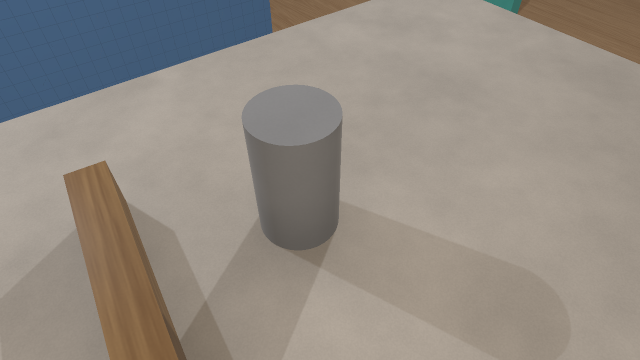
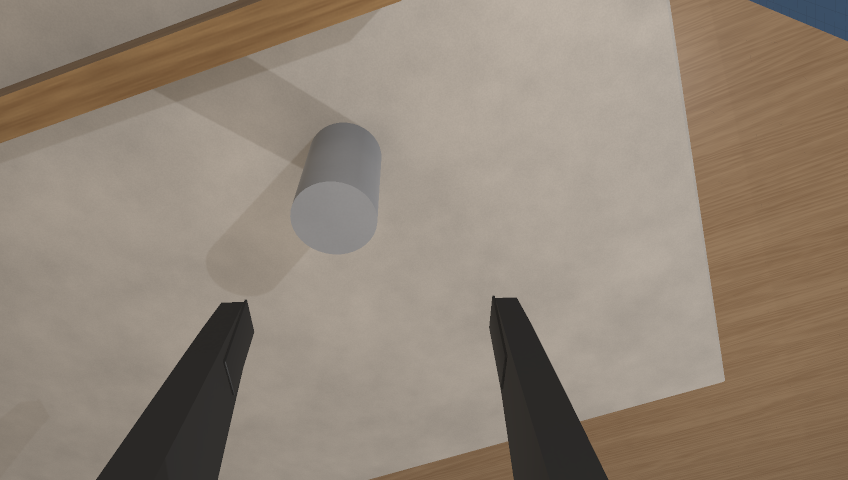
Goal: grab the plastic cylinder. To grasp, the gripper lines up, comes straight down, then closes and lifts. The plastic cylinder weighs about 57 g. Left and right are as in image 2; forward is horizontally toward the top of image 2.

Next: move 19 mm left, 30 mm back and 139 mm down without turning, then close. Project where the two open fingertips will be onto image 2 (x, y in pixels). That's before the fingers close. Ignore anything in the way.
[284, 176] and [415, 175]

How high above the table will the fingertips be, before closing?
3 mm

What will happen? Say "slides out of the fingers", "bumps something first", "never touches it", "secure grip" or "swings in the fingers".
secure grip
